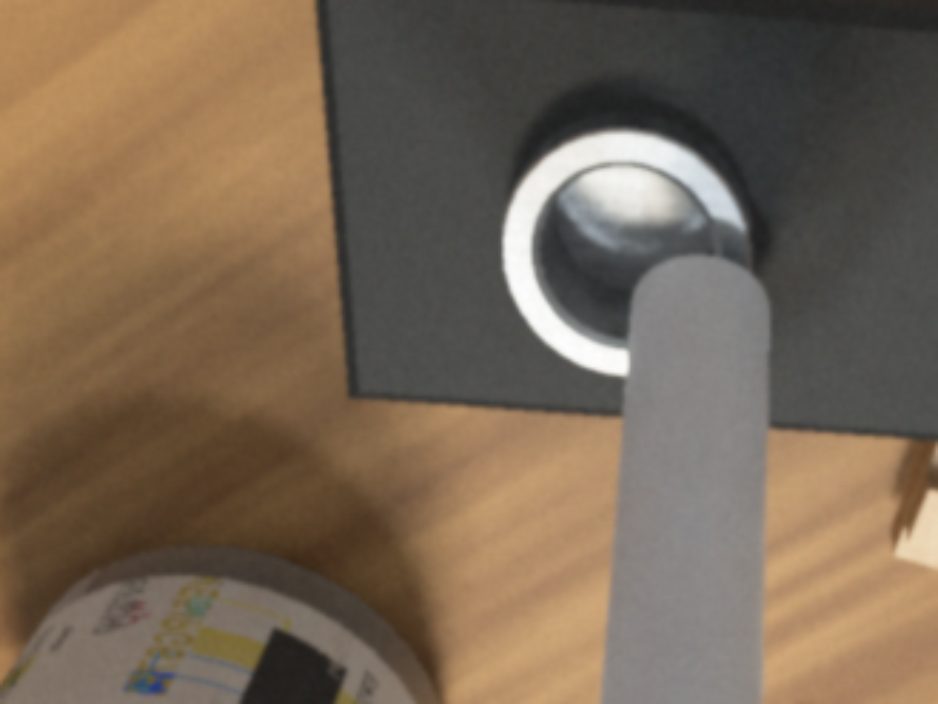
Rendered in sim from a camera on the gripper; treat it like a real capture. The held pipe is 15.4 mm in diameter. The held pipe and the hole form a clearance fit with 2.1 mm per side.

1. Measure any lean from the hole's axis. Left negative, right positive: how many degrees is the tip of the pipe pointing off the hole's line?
-3.8°

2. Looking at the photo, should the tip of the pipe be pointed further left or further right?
It should be pointed further right.

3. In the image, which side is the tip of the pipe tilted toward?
Left

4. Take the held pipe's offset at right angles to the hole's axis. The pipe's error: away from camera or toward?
Away from the camera.

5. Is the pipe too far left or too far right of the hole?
right

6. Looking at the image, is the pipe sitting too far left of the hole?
No

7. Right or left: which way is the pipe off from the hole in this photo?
It's off to the right.

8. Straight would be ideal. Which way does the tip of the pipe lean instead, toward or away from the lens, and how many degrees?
Toward the lens, 20.1°

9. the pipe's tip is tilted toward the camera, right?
yes
